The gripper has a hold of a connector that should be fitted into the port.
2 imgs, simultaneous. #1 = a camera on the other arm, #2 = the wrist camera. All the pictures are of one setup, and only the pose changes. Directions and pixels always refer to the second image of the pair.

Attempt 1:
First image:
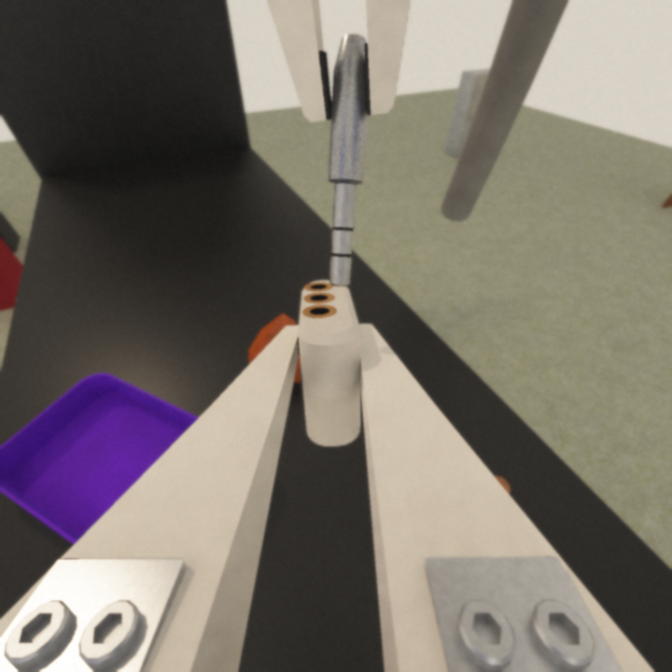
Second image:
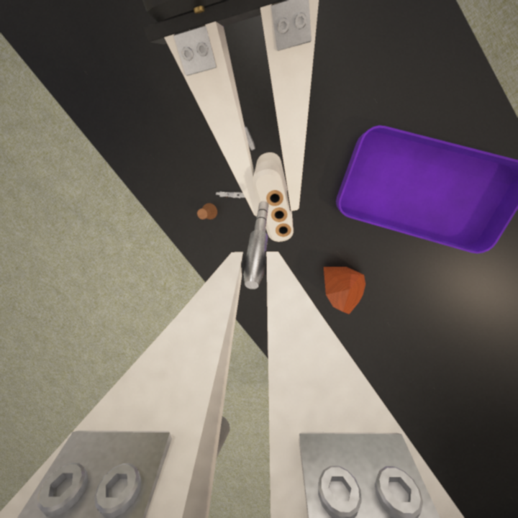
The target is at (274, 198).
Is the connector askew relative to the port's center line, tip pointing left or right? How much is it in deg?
Right, 1.9°
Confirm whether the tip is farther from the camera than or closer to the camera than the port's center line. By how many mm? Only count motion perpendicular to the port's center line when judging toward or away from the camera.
Farther, 0.6 mm
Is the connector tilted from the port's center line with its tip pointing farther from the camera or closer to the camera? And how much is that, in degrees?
Closer, 11.4°
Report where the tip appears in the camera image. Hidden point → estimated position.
(263, 204)
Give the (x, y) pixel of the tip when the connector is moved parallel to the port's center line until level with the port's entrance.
(264, 198)
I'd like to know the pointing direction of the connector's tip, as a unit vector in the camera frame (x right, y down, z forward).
[0.11, -0.75, 0.65]
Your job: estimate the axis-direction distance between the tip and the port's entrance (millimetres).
8.9 mm

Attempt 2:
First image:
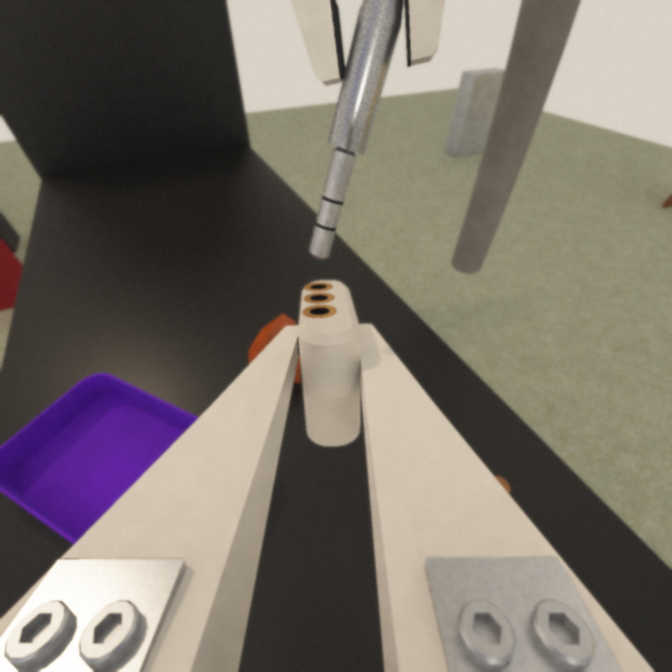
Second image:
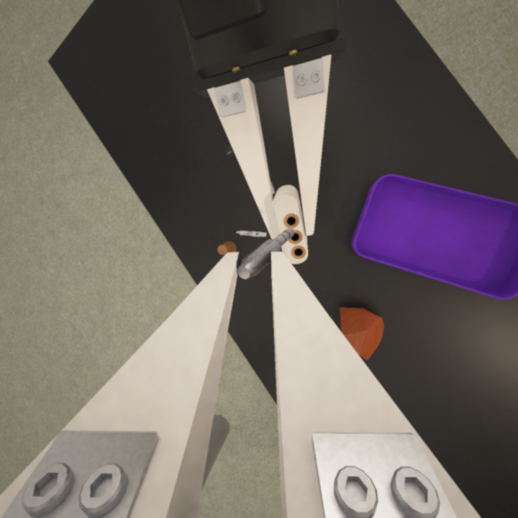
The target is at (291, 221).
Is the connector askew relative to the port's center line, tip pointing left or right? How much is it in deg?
Right, 18.0°
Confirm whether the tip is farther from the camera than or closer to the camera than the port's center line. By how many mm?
Farther, 1.8 mm
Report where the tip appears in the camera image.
(290, 231)
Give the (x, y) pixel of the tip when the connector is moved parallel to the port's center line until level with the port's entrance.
(291, 223)
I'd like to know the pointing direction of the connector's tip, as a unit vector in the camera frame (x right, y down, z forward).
[0.44, -0.39, 0.81]
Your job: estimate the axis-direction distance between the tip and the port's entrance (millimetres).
17.8 mm

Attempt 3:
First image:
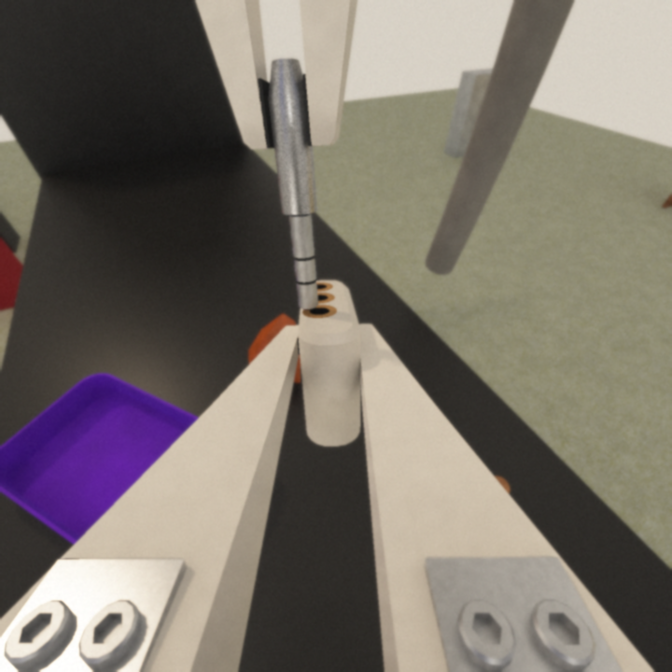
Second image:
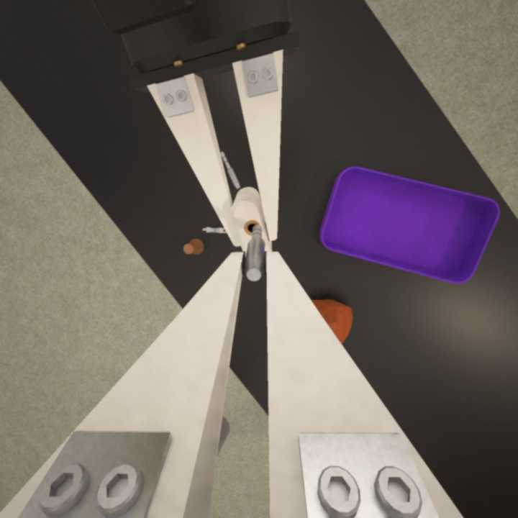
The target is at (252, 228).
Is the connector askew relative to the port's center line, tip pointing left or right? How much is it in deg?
Left, 0.1°
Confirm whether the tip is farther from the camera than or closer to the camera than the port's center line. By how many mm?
Closer, 0.4 mm
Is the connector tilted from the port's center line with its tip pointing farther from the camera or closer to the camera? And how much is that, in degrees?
Farther, 2.8°
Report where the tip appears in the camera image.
(257, 228)
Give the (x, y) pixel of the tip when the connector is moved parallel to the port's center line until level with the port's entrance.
(257, 228)
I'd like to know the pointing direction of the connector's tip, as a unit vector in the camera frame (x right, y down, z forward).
[0.02, -0.44, 0.90]
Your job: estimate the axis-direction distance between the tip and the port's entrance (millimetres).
1.1 mm

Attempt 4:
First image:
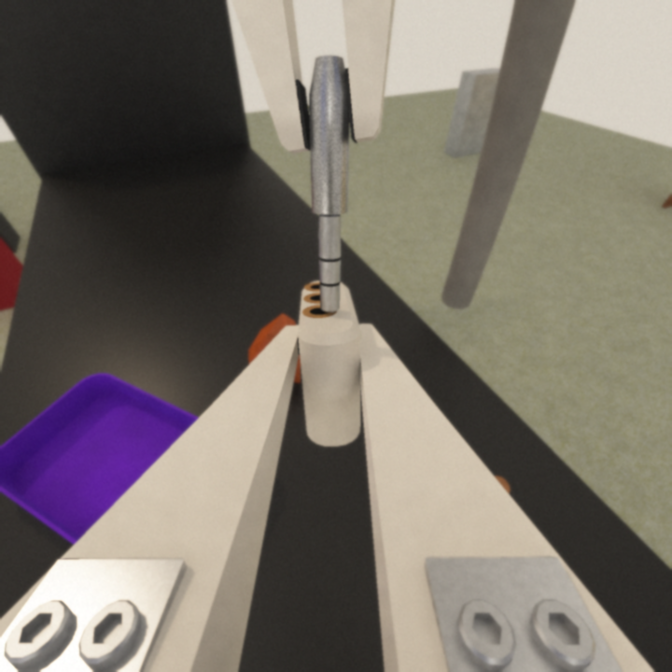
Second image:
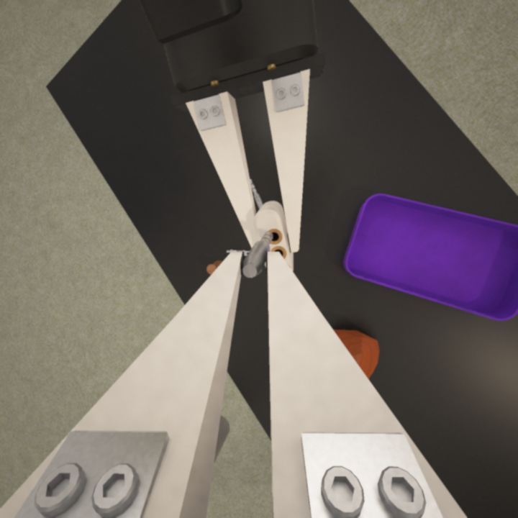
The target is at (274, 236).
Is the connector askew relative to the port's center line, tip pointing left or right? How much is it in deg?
Right, 2.4°
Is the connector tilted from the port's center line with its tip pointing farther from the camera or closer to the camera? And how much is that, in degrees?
Farther, 0.3°
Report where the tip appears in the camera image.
(268, 235)
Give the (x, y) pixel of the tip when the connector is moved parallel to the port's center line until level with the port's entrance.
(268, 235)
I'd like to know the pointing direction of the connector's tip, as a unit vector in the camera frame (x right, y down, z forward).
[0.17, -0.34, 0.92]
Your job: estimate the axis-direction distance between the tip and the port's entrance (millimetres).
1.0 mm

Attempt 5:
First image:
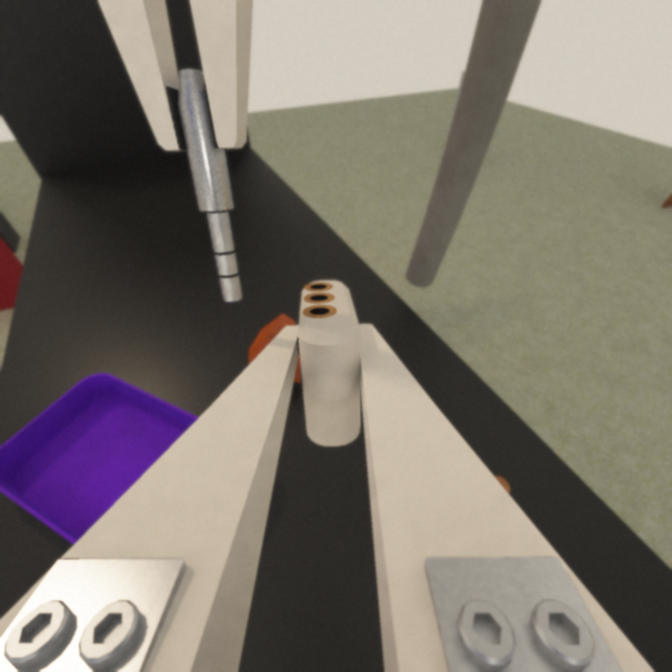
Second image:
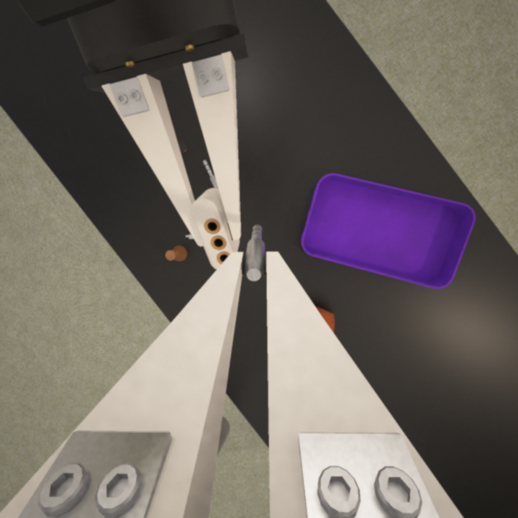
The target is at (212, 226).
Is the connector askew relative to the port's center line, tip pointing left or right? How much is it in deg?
0.0°
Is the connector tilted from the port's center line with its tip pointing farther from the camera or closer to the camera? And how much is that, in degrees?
0.0°
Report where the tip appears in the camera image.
(257, 228)
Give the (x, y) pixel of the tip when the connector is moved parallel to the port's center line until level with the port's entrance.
(257, 227)
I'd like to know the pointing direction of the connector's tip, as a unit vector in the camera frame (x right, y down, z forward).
[0.02, -0.44, 0.90]
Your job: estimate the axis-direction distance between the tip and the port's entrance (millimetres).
1.7 mm

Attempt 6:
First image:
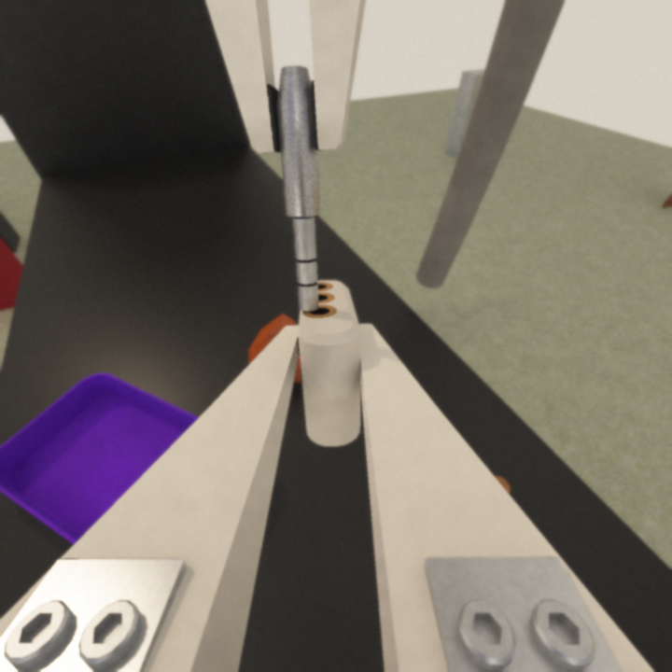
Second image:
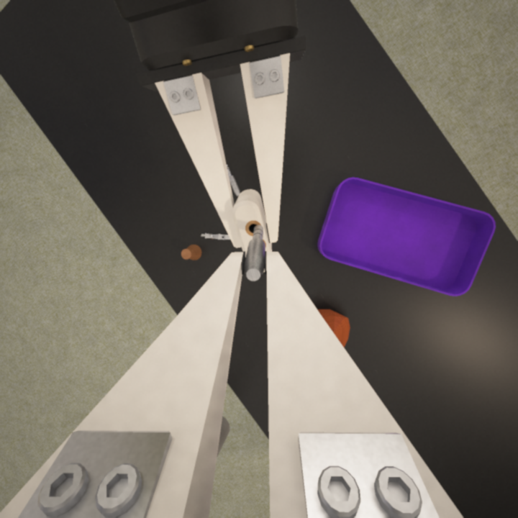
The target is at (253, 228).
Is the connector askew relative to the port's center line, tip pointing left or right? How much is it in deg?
Right, 0.6°
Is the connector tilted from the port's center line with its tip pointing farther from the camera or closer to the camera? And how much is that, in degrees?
0.0°
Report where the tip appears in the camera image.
(258, 228)
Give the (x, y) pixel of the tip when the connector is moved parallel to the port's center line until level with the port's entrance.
(258, 228)
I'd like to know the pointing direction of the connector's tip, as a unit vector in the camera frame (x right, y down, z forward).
[0.04, -0.44, 0.90]
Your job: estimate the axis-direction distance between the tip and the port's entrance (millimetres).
0.2 mm
